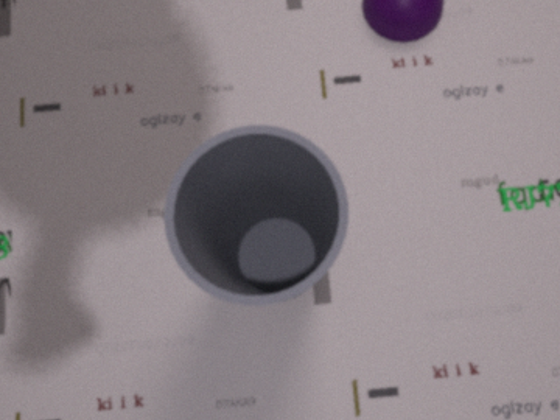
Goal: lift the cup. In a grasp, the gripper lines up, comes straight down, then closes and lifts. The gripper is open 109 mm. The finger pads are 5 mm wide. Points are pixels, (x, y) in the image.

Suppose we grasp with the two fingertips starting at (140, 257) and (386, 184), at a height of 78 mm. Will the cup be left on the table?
No.
